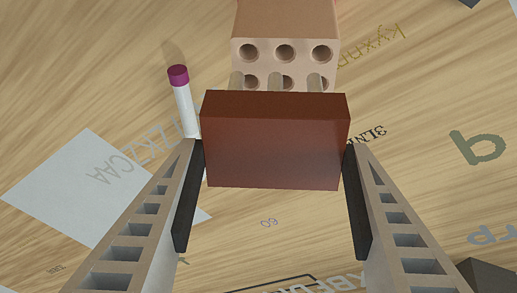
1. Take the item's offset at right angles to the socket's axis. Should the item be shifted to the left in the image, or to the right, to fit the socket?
It should be shifted to the right.
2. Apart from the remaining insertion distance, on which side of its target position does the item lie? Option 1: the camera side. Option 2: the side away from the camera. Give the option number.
2
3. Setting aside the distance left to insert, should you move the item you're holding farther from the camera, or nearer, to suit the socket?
Nearer
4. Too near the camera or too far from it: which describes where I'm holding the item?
Too far from it.
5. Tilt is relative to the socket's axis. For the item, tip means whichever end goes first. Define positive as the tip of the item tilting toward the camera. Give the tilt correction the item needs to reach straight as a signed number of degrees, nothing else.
6
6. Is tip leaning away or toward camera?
away
